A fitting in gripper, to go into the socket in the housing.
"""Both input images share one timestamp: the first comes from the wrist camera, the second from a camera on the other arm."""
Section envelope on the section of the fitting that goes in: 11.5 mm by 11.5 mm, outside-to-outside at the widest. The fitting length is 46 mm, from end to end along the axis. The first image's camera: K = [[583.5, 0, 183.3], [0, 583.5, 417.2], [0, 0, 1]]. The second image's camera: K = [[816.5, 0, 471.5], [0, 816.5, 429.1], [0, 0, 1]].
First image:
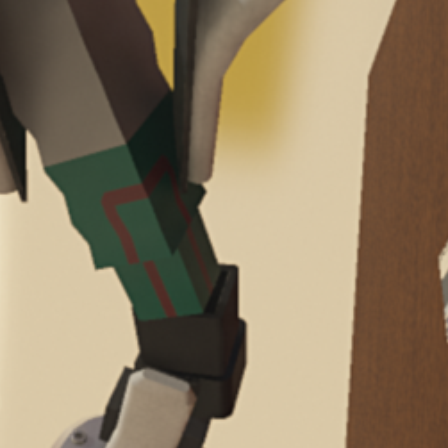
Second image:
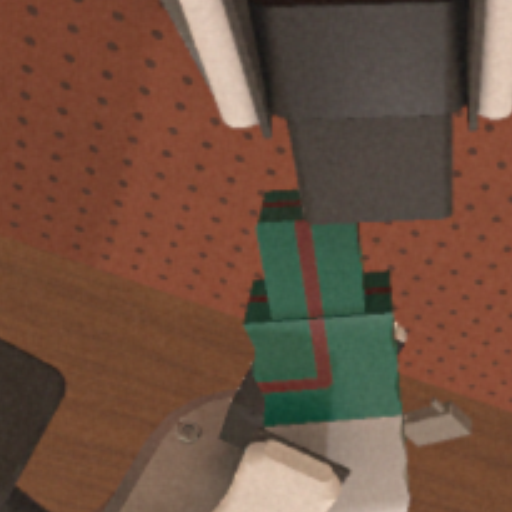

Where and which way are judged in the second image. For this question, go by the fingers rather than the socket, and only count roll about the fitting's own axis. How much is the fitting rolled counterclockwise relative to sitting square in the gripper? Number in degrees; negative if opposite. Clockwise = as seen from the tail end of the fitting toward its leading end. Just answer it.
-24
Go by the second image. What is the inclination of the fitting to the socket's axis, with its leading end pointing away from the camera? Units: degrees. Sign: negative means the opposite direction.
16
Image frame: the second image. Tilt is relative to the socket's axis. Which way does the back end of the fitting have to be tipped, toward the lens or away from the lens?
Away from the lens
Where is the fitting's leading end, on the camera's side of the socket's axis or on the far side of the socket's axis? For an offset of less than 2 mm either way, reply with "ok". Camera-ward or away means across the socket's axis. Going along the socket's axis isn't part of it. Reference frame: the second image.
far side
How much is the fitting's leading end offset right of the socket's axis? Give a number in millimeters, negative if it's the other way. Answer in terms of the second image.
-9
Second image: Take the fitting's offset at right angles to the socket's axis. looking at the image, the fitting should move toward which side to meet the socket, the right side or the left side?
the right side
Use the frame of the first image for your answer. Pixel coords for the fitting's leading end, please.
[181, 296]
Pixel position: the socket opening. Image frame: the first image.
[186, 286]
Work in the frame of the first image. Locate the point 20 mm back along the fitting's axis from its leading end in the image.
[133, 182]
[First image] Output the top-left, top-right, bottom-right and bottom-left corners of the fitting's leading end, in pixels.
[162, 282], [219, 273], [202, 313], [141, 320]
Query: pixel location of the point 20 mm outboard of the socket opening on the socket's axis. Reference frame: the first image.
[176, 180]
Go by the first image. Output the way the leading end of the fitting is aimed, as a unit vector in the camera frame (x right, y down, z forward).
[0.34, 0.69, 0.64]
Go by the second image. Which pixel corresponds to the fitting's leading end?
[307, 203]
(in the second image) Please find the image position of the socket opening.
[378, 177]
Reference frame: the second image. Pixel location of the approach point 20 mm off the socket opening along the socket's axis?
[389, 304]
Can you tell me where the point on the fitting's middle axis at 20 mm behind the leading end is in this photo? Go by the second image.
[327, 346]
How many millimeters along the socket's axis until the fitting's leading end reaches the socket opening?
5 mm
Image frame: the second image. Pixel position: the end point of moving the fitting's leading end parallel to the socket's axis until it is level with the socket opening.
[301, 171]
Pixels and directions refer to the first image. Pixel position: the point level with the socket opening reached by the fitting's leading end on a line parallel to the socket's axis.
[183, 318]
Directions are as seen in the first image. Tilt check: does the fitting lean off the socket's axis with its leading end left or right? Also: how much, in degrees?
15° right
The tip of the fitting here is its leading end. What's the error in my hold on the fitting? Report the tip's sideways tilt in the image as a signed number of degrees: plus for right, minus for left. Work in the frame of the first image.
15°
